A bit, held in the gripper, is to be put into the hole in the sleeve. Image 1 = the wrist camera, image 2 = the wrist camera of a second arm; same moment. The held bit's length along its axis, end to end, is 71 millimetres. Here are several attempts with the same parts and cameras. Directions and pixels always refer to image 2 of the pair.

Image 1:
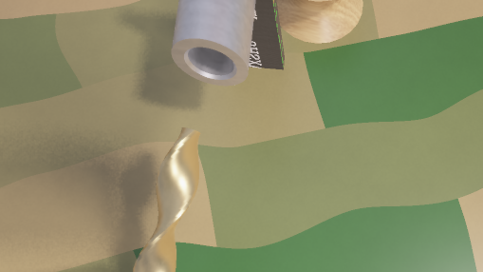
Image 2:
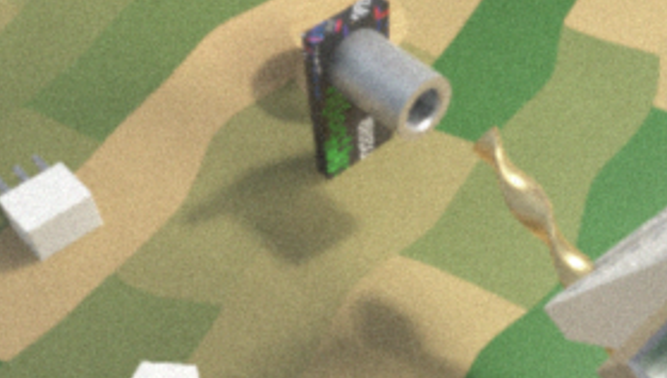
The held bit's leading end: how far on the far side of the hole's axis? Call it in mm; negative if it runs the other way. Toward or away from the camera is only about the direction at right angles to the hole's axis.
-3.8
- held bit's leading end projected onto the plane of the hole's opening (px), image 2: (423, 96)

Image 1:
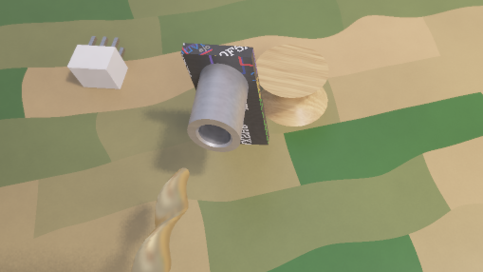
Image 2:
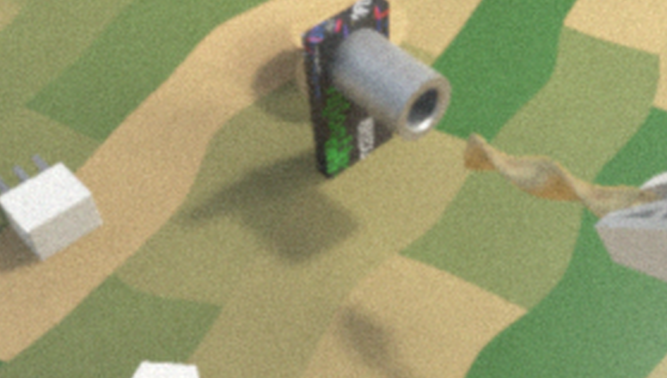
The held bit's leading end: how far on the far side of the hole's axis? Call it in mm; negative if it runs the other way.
-6.6
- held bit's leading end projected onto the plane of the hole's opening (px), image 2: (407, 106)

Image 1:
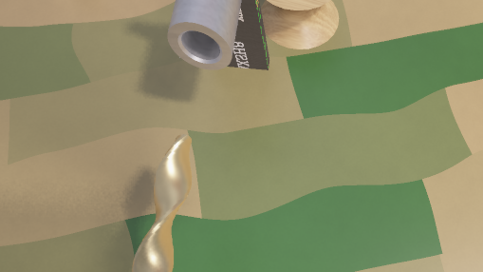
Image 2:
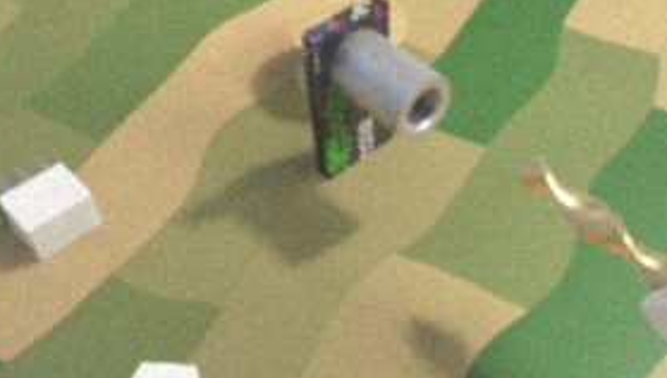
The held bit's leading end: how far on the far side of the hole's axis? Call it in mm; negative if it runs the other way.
-0.8
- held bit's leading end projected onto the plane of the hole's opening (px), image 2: (429, 100)
